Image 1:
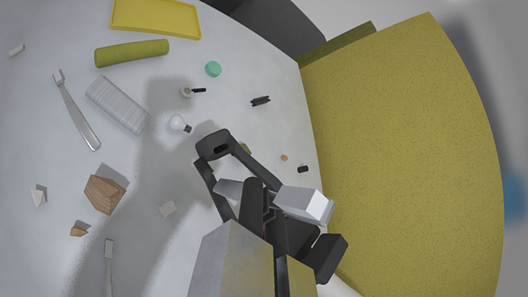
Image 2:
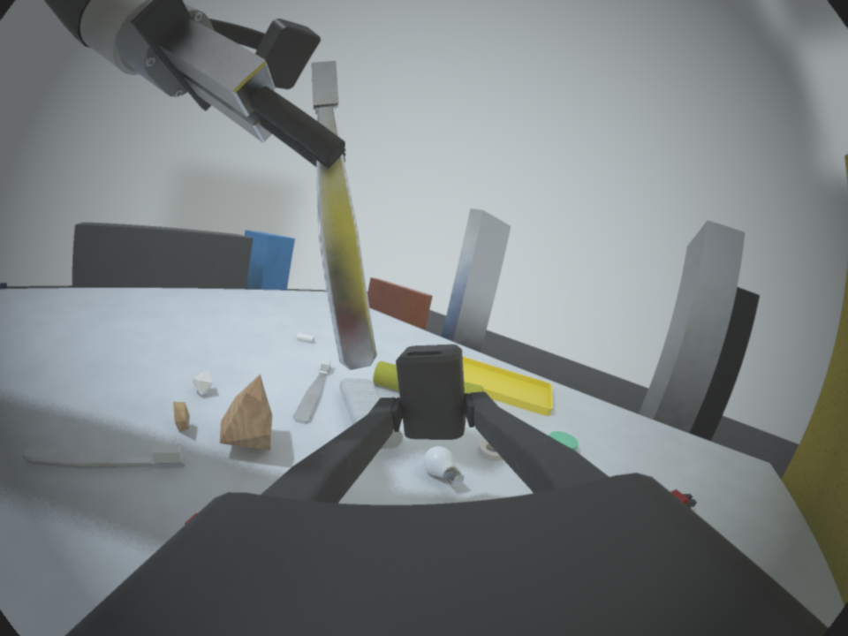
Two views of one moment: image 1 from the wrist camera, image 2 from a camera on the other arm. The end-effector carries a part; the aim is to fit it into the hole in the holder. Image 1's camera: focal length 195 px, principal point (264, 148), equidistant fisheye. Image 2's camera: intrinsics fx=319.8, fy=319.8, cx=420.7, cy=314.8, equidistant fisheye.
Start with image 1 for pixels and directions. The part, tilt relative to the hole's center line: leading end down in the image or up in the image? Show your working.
Leading end at (217, 184)
50 mm back along its center line: (237, 190)
If it were straight, that would be at (237, 187)
The difference has a component of 2.9 px down in the image
At about 1.3 px/mm, that's 2.9 / 1.3 = 2.2 mm
Its rear end leans asin(2.2 / 50) = 3° that way, so its leading end points up in the image
So: Up
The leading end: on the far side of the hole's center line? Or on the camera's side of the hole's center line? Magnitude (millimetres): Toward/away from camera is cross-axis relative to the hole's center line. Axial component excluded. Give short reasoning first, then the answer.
Image 1: leading end at (217, 184), hole at (221, 148)
Image 2: leading end at (360, 367), hole at (424, 353)
Let g be the gap along the axis, d the offset away from image 1's camera, and s the offset downward in image 1
s ≈ 35.8 mm
In image 1 it looks -16.9 mm out along the axis: 0.36 g + 0.9 d - 0.23 s = -16.9
In image 2 it looks -3.6 mm out along the axis: 0.96 g - 0.14 d - 0.23 s = -3.6
Solving: g = 3.2 mm, d = -10.9 mm
So: 10.9 mm to the camera's side
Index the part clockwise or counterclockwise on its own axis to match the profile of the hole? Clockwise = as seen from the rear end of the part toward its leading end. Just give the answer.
Clockwise
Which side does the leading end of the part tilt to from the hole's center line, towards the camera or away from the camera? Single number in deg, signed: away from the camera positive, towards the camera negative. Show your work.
If it were straight, the part would be seen about 18° from end-on
It's seen about 18° from end-on
Its rear end leans 18 - 18 = 0°
So: 0
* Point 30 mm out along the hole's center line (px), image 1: (232, 144)
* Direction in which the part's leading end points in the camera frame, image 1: [-0.52, 0.08, 0.85]
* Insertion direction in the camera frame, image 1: [-0.53, 0.13, 0.84]
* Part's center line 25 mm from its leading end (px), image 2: (349, 309)
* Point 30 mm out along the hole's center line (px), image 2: (418, 292)
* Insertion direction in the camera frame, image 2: [0.09, 0.98, 0.15]
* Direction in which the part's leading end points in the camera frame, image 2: [0.13, 0.98, 0.18]
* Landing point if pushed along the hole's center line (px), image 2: (361, 374)
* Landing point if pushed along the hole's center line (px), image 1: (216, 184)
